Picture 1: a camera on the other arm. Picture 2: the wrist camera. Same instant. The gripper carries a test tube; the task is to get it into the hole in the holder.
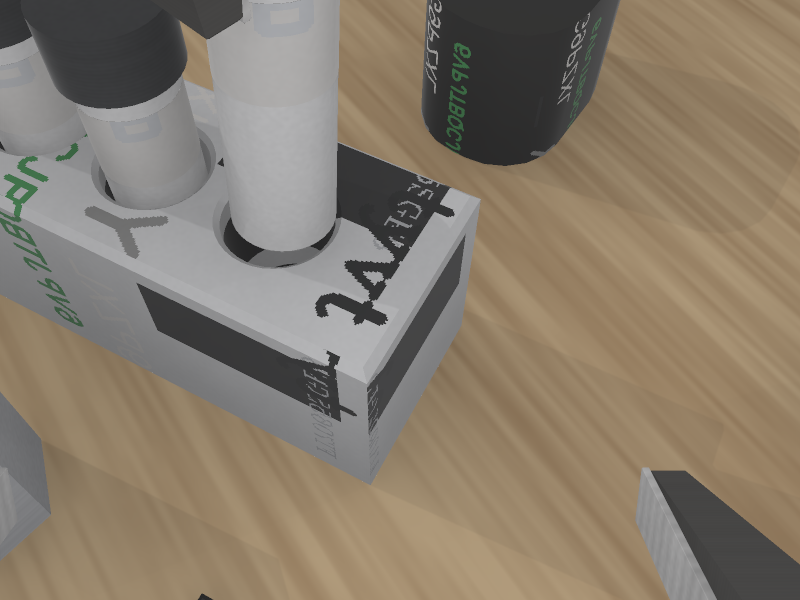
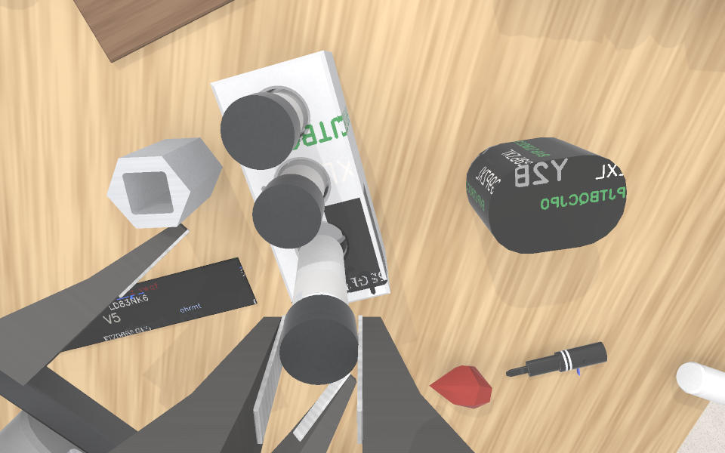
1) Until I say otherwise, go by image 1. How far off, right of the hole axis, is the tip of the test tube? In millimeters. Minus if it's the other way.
0.9
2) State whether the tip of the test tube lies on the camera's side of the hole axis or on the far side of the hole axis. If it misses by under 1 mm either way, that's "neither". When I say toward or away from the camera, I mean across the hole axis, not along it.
Camera's side
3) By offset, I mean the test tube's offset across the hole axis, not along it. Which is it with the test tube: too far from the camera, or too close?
Too close to the camera, 1.5 mm.
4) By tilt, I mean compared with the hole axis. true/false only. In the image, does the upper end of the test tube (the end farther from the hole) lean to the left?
false
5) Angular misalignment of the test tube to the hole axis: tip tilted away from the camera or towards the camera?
Towards
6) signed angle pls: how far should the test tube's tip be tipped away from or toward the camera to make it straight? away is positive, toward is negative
+3°
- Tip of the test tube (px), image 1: (284, 216)
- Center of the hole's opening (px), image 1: (277, 216)
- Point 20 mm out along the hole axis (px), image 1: (258, 104)
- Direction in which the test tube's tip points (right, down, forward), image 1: [-0.07, 0.60, 0.80]
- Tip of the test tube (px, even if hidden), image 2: (321, 253)
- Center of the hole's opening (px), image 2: (321, 246)
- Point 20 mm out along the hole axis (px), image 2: (315, 276)
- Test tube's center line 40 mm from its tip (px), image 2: (320, 328)
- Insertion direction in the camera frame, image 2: [0.00, -0.36, 0.93]
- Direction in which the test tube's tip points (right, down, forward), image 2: [-0.08, -0.36, 0.93]
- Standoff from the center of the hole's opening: 1.6 mm
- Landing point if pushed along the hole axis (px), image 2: (321, 251)
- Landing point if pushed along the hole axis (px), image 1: (285, 224)
